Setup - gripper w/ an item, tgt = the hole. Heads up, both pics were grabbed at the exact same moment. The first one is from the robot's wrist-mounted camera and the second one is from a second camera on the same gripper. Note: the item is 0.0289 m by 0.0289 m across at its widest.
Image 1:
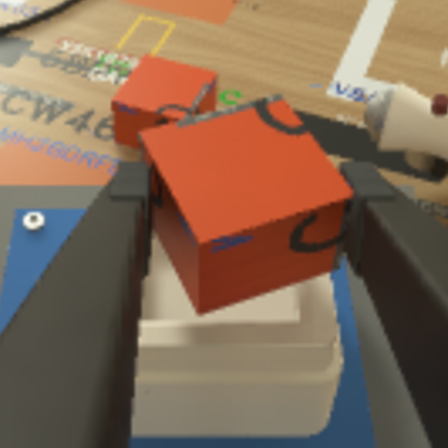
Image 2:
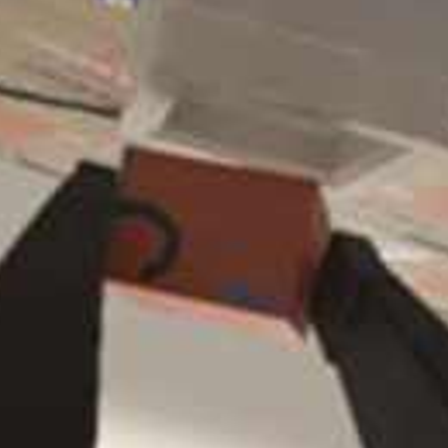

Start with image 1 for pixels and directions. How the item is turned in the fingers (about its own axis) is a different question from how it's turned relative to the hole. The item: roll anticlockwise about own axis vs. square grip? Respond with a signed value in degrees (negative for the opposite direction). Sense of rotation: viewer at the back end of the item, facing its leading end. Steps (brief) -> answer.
Across its leading end, its midline runs from [168, 258] to [304, 216]
Square in the fingers, that would run from [163, 237] to [312, 237]
So it's rolled about 22° anticlockwise
Answer: +22

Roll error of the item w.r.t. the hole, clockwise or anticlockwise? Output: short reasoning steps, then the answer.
Across its leading end, its midline runs from [168, 258] to [304, 216]
Matched to the hole, that would run from [163, 237] to [312, 237]
So it's rolled about 22° anticlockwise
Answer: Anticlockwise

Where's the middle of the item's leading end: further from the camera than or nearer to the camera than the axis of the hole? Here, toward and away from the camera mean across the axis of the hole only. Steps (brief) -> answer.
Image 1: leading end at [237, 237], hole at [215, 251]
Image 2: leading end at [234, 186], hole at [266, 142]
Let g be the gap along the axis, d the offset away from image 1's camera, and s the offset to the right in image 1
s ≈ 4.3 mm
In image 1 it looks 3.0 mm out along the axis: 0.64 g + 0.77 d - 0.01 s = 3.0
In image 2 it looks 7.8 mm out along the axis: 0.96 g + 0.25 d - 0.07 s = 7.8
Solving: g = 9.5 mm, d = -3.9 mm
Answer: Nearer
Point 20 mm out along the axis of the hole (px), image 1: [218, 184]
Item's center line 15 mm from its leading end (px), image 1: [241, 183]
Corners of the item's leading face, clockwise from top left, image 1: [142, 206], [272, 168], [339, 269], [197, 317]
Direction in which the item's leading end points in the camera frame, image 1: [0.00, 0.68, 0.73]
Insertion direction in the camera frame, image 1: [0.00, 0.68, 0.73]
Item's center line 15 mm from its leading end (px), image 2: [212, 279]
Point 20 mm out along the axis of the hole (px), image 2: [237, 261]
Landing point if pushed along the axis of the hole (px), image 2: [248, 130]
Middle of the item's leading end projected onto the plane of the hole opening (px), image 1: [235, 267]
